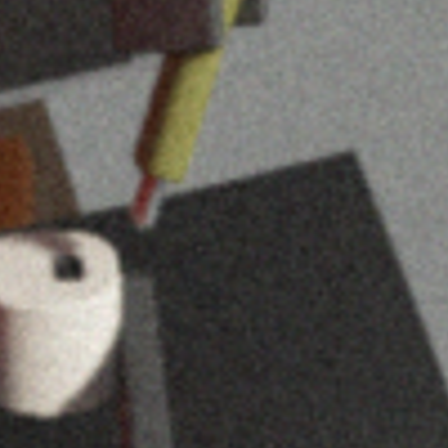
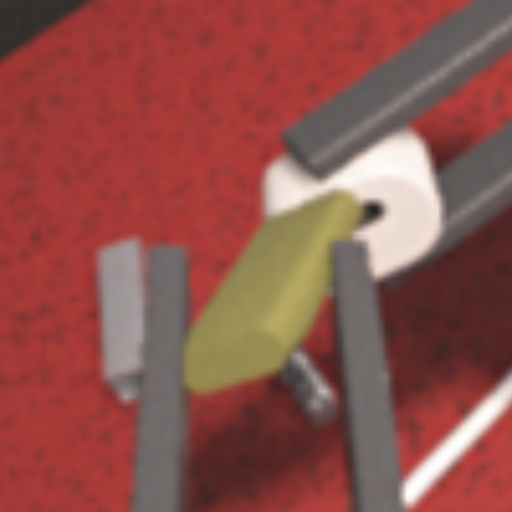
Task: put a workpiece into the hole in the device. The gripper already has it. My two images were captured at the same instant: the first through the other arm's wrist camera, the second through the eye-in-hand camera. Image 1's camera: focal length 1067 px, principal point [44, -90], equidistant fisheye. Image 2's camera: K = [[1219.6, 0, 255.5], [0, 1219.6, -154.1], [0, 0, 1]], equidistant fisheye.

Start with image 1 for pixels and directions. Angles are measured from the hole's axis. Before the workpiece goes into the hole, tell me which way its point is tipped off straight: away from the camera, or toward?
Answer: Toward
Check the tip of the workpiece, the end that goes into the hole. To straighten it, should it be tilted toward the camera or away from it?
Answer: Away from it
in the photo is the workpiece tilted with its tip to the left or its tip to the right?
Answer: left
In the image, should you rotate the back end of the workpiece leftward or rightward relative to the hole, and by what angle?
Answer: Leftward, 17°
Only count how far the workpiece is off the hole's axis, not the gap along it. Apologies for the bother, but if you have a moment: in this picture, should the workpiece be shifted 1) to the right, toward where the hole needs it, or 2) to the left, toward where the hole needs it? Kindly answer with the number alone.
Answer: 2
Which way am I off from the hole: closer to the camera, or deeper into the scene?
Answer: Deeper into the scene.
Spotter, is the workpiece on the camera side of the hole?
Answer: No
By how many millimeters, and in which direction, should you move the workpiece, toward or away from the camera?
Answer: 1.3 mm toward the camera
